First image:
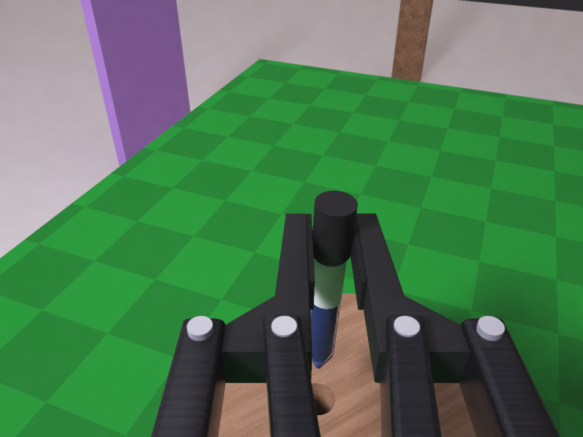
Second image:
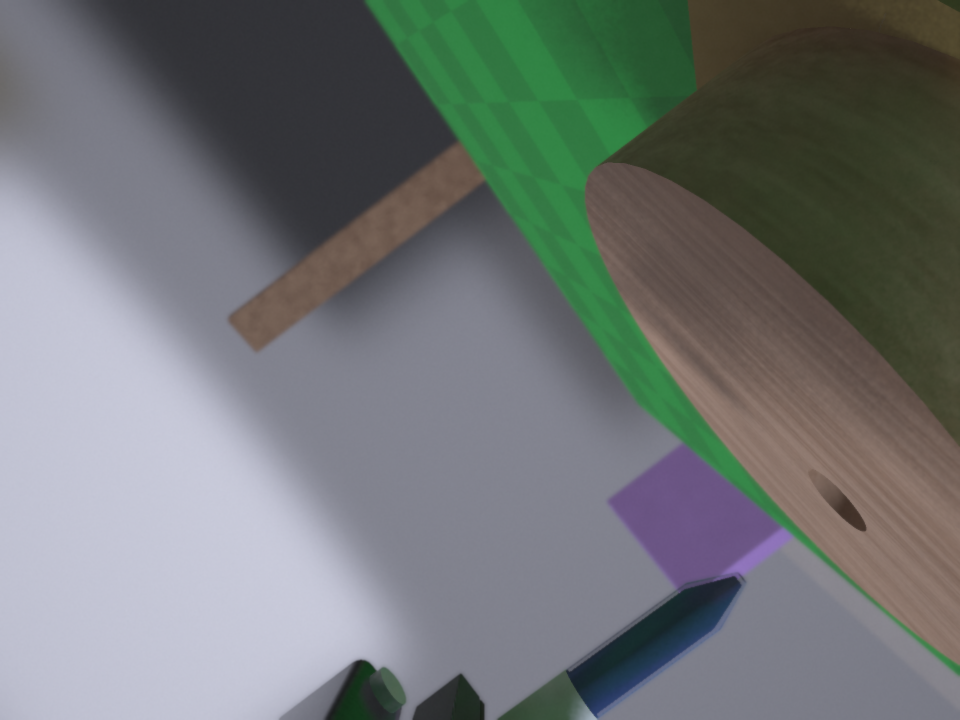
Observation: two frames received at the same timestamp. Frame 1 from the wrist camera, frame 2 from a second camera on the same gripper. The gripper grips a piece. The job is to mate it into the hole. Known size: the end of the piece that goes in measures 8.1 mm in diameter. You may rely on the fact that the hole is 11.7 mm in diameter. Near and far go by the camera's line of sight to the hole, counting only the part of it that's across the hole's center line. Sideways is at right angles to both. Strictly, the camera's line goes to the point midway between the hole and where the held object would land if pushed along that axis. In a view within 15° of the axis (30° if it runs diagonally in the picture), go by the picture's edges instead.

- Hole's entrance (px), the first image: (316, 398)
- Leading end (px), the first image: (318, 365)
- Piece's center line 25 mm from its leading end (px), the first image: (324, 308)
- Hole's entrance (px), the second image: (836, 499)
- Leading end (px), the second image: (742, 577)
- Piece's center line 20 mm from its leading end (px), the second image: (633, 656)
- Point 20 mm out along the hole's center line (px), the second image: (730, 579)
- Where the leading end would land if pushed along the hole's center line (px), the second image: (841, 502)
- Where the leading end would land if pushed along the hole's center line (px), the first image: (316, 402)

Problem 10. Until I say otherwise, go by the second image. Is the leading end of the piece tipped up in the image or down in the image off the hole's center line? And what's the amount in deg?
1° down

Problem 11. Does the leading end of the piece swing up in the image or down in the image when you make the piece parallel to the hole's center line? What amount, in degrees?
1° up

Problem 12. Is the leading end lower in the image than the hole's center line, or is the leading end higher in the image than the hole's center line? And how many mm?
0.7 mm lower

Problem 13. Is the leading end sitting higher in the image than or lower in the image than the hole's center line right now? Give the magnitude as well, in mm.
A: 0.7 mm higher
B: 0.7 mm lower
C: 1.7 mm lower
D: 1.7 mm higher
B

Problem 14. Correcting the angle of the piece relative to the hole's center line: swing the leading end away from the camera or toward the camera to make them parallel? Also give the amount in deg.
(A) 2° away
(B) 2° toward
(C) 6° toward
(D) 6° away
B

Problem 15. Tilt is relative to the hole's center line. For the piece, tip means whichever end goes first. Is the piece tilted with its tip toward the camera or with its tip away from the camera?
It's tilted 2° with its tip away from the camera.

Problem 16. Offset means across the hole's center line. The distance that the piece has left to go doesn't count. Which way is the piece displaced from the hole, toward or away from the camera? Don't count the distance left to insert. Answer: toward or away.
toward

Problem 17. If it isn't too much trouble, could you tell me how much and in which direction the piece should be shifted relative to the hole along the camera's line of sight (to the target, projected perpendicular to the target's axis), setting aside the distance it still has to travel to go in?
1.2 mm away from the camera

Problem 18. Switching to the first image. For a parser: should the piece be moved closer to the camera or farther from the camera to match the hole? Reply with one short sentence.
It should be moved farther from the camera.

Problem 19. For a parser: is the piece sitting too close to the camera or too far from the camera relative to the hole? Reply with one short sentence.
It is too close to the camera.
